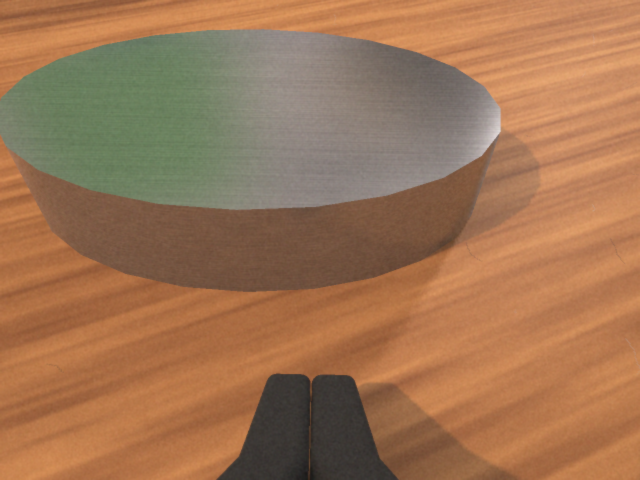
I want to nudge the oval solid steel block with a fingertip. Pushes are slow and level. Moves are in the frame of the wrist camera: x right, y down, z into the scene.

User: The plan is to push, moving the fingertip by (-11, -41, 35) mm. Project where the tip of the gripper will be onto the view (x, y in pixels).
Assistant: (271, 220)

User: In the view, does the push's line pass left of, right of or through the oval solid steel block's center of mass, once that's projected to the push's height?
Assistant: Through it

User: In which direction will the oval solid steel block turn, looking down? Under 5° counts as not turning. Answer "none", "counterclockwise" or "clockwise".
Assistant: none
